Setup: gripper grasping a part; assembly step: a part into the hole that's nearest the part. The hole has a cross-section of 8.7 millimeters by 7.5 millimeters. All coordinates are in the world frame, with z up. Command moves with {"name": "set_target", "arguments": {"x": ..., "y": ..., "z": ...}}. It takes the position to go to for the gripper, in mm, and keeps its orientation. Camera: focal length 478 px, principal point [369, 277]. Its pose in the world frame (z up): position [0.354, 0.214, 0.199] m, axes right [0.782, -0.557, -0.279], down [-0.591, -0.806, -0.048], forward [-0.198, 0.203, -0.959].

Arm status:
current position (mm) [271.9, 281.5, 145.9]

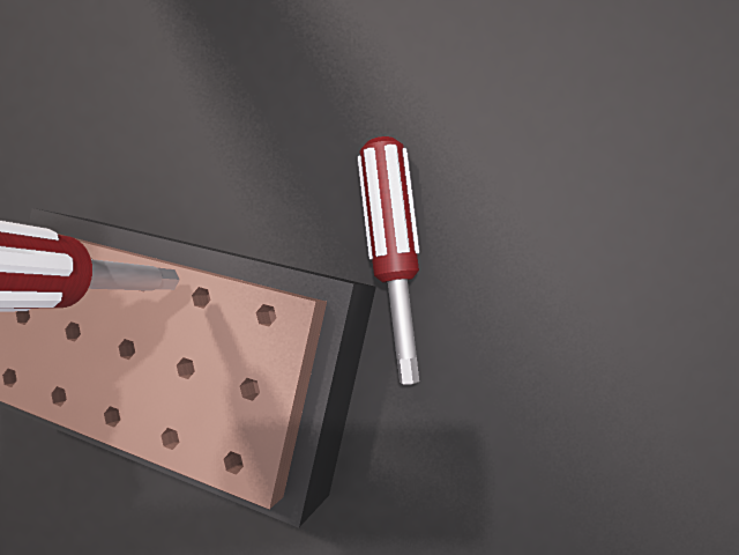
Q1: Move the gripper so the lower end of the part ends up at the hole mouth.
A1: {"name": "set_target", "arguments": {"x": 268.1, "y": 276.8, "z": 128.0}}
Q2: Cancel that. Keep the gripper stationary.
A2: {"name": "set_target", "arguments": {"x": 271.9, "y": 281.5, "z": 145.9}}
